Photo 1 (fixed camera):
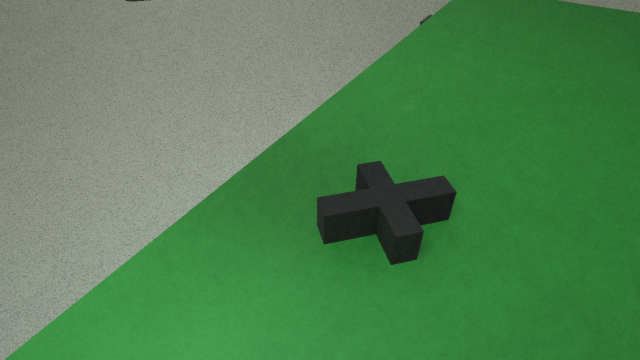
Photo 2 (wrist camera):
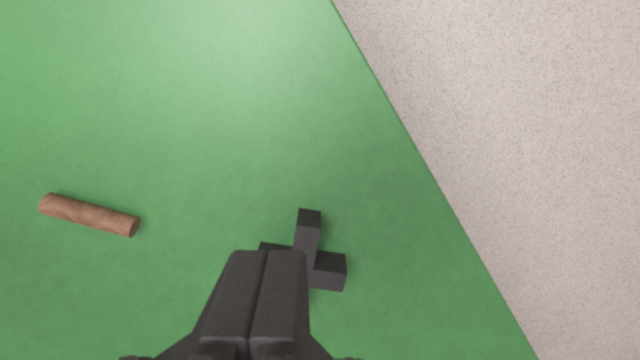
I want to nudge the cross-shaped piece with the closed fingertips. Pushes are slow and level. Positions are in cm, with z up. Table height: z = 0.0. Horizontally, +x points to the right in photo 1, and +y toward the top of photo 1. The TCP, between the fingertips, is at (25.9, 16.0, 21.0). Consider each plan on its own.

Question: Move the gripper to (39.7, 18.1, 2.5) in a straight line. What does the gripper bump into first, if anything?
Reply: The cross-shaped piece

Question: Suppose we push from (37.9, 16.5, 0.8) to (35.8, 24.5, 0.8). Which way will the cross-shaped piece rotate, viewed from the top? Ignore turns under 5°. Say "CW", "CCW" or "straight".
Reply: CW

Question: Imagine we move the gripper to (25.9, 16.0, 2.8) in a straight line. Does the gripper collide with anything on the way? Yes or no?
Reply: No

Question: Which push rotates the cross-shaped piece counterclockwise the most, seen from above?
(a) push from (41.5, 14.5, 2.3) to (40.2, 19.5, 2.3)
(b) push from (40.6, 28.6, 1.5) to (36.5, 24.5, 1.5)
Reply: (b)

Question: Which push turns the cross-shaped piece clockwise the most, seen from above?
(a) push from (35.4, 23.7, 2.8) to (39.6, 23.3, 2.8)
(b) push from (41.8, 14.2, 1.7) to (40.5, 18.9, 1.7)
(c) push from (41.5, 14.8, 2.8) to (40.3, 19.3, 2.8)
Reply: (a)

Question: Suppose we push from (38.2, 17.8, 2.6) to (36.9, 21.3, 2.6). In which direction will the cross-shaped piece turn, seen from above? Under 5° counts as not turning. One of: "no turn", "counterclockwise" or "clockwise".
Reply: clockwise

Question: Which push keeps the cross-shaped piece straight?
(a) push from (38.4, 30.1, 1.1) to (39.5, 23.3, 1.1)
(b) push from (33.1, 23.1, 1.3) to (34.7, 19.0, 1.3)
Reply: (a)

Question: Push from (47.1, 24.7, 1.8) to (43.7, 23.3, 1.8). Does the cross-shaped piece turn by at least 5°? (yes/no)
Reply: no

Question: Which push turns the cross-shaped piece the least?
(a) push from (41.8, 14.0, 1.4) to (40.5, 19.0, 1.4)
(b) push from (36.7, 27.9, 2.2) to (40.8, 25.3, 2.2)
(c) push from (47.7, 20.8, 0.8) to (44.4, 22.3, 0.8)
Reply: (a)
